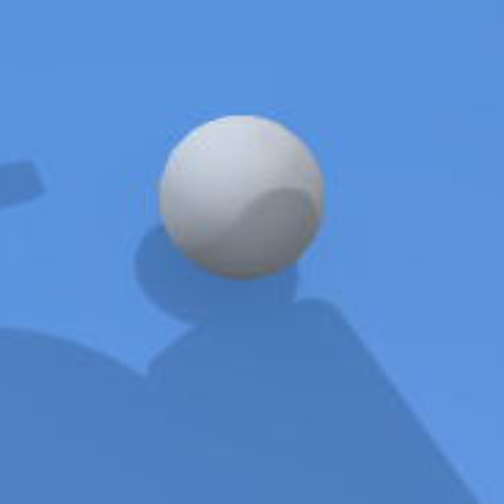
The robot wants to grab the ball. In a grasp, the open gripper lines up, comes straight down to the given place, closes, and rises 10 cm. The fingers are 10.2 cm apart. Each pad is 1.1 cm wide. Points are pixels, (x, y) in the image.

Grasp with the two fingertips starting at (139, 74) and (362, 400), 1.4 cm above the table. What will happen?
It's held firmly, and lifts cleanly.
